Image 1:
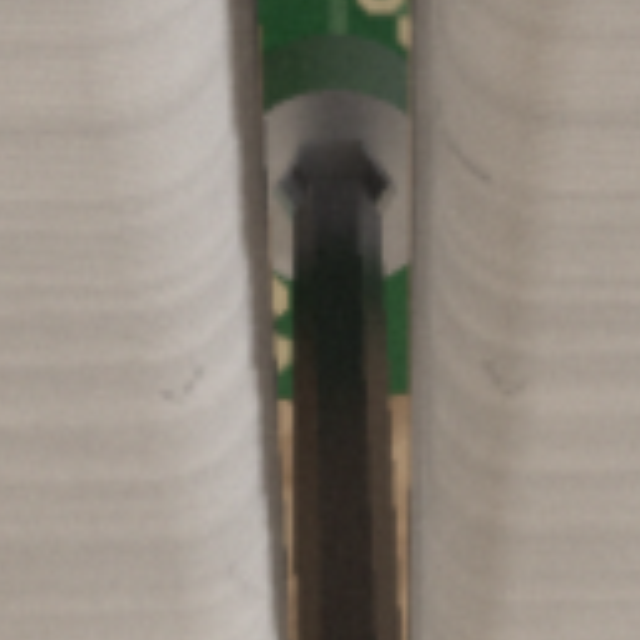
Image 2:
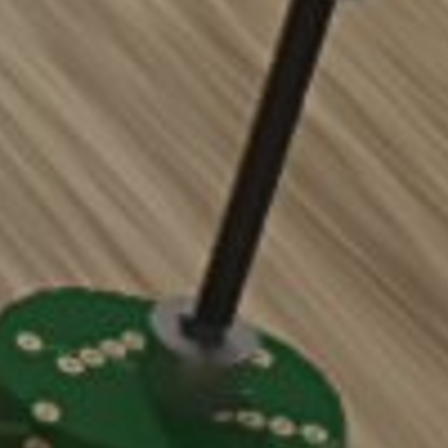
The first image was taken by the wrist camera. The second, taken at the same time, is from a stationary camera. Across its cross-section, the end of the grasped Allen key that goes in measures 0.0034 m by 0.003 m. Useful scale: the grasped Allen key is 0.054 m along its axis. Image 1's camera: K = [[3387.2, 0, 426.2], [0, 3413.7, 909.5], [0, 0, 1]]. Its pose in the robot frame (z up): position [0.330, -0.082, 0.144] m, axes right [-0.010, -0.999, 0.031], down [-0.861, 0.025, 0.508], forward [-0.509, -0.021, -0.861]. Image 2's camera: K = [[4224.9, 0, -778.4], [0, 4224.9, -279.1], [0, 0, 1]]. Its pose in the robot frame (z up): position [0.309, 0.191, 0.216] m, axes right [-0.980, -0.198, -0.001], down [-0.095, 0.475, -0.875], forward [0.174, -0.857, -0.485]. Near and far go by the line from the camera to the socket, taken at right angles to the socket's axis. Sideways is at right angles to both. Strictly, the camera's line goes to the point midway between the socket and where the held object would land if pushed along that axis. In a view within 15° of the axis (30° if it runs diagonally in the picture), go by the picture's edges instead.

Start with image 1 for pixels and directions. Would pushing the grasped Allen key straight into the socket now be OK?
Yes. It's lined up and straight, so push it straight in.
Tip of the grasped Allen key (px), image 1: (336, 212)
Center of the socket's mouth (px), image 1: (335, 191)
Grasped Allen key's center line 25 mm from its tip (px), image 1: (346, 565)
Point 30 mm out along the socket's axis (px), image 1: (345, 621)
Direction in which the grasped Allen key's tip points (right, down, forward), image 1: [-0.03, -0.62, 0.78]
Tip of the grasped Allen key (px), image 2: (211, 317)
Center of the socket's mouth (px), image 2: (204, 329)
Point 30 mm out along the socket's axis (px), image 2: (305, 12)
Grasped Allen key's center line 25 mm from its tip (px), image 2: (295, 54)
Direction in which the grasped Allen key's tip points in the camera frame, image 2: [-0.13, 0.85, 0.50]
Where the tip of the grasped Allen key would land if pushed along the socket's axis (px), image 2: (207, 330)
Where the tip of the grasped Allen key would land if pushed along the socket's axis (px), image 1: (335, 197)
